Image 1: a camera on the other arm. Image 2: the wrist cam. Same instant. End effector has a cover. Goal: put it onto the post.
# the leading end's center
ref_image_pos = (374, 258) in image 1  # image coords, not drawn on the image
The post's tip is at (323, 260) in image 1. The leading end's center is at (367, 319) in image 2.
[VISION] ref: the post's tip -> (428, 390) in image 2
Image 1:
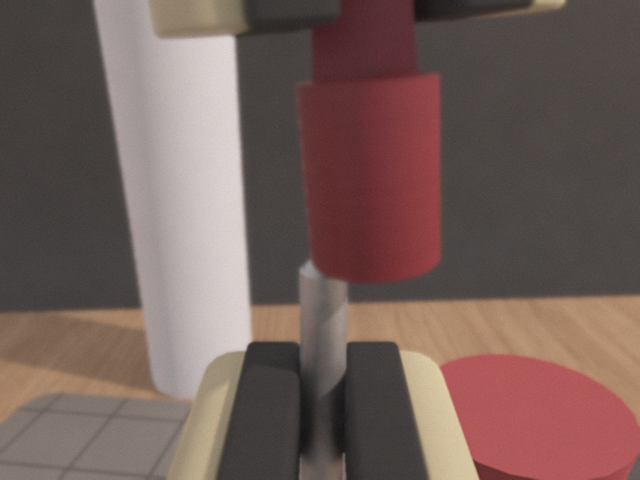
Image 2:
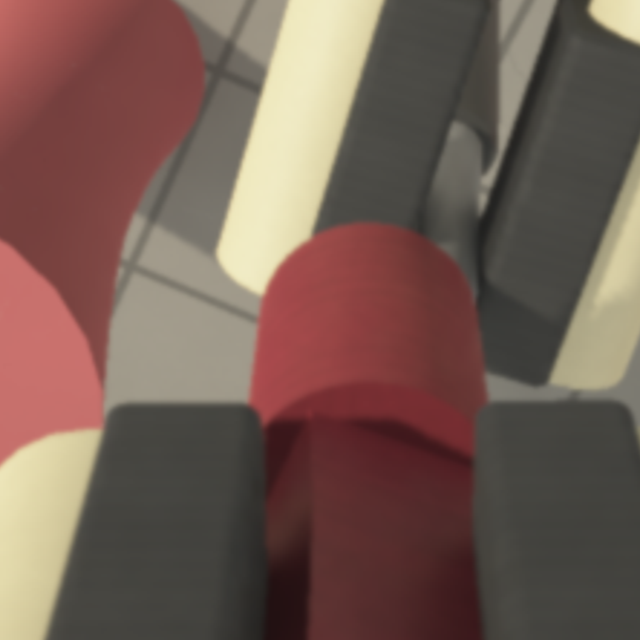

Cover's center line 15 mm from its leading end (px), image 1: (368, 115)
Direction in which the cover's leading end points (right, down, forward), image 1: [0.08, 0.94, 0.33]
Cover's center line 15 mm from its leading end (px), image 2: (368, 457)
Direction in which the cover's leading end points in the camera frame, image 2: [0.01, -0.37, 0.93]
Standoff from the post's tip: 2.1 mm
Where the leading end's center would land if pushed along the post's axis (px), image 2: (370, 303)
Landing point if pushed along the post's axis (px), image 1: (374, 277)
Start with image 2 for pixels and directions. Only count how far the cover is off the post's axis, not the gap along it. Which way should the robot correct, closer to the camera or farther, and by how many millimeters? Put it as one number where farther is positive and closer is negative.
+5.8 mm
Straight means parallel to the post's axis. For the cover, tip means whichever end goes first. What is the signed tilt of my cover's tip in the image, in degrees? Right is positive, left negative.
-5°
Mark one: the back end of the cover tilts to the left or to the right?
right
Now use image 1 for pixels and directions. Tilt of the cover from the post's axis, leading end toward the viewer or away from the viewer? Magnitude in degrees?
Away, 2°
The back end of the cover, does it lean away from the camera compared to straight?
No
